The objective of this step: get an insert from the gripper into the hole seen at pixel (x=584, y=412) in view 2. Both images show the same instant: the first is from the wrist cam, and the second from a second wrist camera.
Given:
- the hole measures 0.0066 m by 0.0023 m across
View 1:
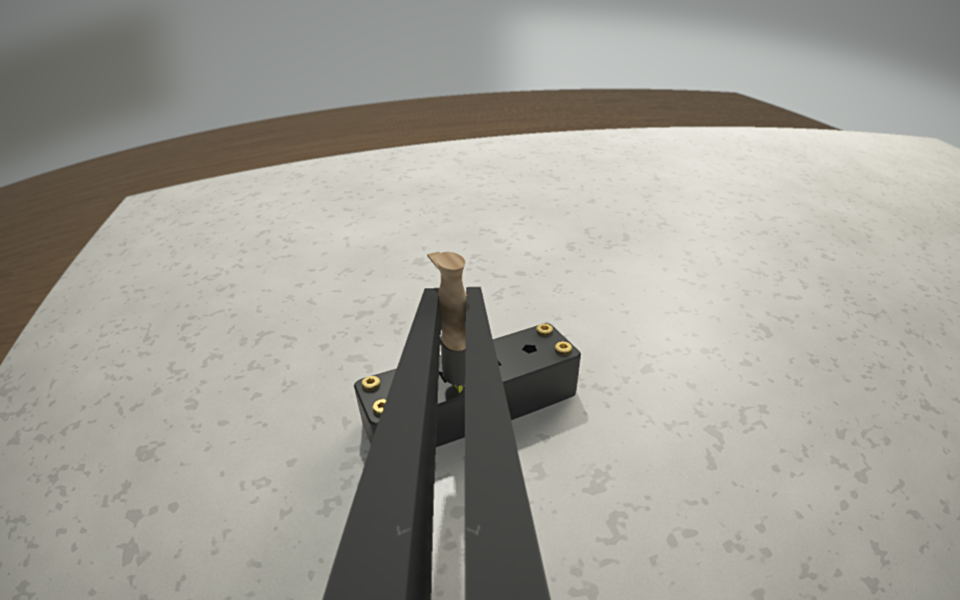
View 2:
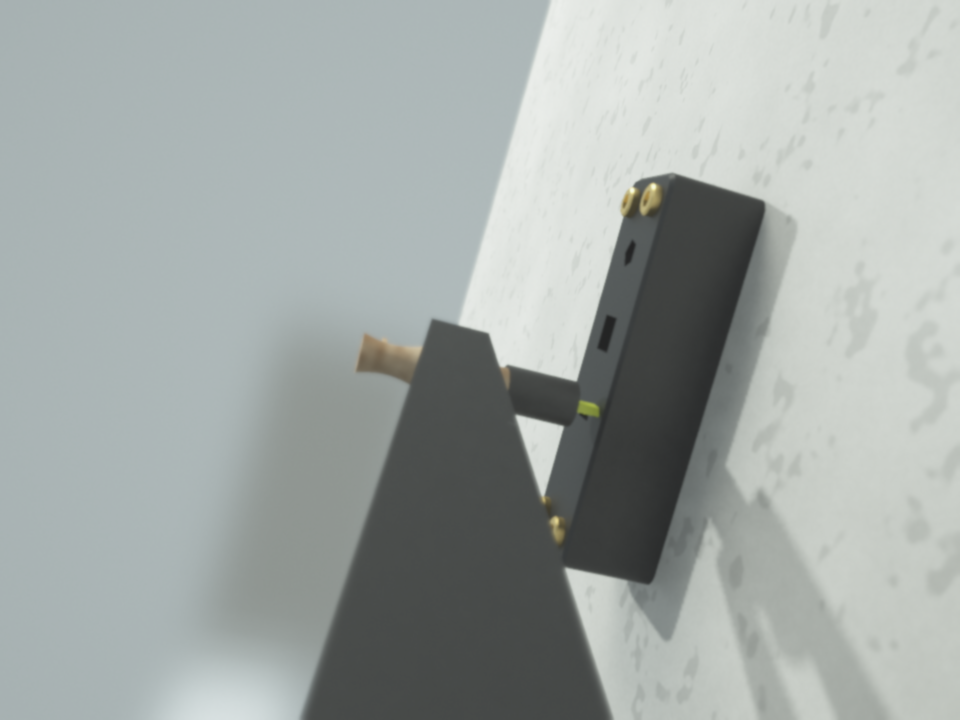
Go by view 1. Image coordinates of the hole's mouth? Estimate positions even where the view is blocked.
(443, 376)
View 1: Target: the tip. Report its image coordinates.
(457, 386)
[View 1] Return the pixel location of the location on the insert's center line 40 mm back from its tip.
(451, 276)
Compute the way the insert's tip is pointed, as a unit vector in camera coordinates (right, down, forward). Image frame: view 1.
[0.02, 0.85, 0.53]
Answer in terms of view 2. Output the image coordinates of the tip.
(595, 410)
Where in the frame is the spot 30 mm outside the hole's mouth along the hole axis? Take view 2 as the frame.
(436, 376)
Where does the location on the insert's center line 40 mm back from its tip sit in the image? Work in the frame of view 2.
(387, 359)
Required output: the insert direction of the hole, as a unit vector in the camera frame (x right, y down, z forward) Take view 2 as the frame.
[0.96, 0.24, 0.18]
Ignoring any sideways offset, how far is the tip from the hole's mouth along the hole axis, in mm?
0.1 mm
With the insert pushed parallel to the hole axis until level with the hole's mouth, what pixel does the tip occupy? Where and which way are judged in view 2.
(596, 410)
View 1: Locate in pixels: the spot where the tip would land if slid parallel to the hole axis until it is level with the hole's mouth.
(457, 387)
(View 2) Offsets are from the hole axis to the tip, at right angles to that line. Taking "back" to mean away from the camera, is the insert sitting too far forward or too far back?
too far forward
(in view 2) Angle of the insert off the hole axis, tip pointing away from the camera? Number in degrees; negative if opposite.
0
